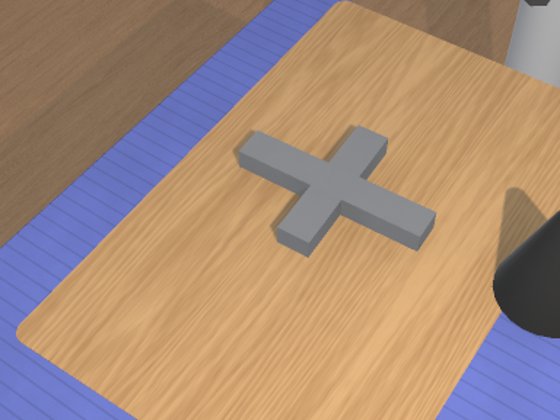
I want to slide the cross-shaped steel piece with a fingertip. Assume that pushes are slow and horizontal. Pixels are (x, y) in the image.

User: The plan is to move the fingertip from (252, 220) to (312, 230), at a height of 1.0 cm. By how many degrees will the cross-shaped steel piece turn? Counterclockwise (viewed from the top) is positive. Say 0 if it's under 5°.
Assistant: 24
